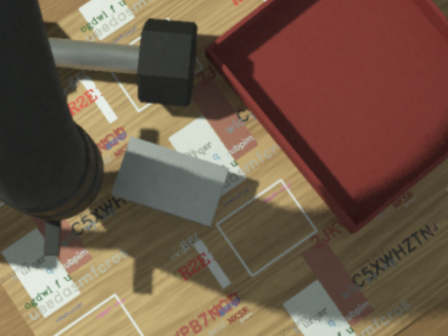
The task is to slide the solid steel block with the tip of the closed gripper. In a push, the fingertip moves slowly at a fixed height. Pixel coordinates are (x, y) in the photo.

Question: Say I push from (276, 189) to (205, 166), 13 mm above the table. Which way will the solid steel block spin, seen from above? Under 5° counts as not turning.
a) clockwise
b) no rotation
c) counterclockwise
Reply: c
